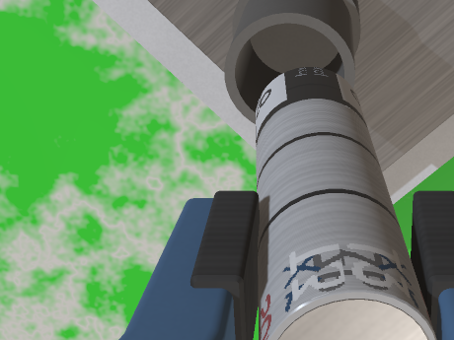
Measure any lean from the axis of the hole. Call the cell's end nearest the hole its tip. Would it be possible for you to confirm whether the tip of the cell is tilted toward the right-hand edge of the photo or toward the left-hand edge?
It is tilted toward the left-hand edge.
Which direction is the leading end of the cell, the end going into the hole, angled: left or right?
left
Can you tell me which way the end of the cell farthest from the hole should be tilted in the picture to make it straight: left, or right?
Left
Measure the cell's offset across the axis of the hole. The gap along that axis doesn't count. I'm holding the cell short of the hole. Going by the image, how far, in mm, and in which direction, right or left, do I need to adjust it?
4.7 mm, left
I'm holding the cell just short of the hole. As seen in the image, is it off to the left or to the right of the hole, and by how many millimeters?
To the right, 4.7 mm
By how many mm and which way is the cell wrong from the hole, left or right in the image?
4.7 mm right
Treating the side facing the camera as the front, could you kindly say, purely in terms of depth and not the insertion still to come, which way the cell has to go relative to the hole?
Toward the front
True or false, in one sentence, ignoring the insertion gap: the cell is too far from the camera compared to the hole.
True, it is too far from the camera.
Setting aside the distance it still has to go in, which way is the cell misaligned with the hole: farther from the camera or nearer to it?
Farther
